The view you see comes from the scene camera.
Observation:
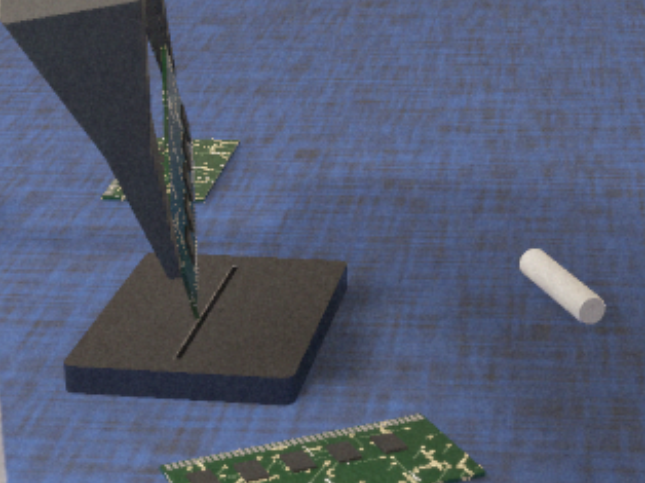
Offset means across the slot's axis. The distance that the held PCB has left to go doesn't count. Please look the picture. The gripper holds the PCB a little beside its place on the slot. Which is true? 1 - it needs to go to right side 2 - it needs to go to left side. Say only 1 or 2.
1
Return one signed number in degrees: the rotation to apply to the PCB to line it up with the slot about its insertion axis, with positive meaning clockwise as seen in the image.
12
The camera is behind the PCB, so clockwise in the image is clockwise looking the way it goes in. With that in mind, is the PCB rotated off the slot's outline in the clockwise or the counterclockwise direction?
It's rotated off in the counterclockwise direction.
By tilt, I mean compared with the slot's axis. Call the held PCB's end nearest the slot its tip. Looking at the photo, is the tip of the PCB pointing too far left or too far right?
It's pointing too far right.
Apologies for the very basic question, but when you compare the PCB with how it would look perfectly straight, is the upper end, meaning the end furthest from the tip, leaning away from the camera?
No
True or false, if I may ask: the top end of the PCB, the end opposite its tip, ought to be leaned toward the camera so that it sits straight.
False
